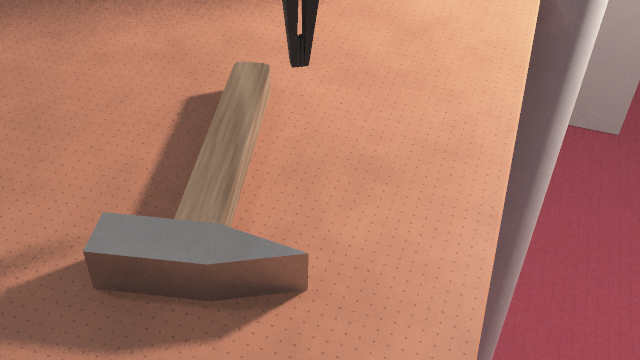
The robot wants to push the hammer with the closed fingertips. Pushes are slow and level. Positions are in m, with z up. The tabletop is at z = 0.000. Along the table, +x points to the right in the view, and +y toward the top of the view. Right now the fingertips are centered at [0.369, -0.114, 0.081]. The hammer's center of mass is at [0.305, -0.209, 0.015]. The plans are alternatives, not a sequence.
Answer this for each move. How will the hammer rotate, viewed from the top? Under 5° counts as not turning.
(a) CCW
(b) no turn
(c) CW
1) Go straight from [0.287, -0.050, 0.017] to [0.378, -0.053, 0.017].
c
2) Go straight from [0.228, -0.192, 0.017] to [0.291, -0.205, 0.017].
b
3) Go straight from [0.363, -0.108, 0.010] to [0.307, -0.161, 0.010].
a
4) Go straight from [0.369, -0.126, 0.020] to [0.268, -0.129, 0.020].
a
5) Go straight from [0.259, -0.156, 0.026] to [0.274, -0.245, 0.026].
a
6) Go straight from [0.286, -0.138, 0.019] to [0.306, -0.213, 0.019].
c
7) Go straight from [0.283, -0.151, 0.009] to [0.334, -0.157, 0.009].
c
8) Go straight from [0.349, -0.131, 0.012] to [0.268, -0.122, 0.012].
a
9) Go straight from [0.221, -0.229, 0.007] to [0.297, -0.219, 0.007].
a
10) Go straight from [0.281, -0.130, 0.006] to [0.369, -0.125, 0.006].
c
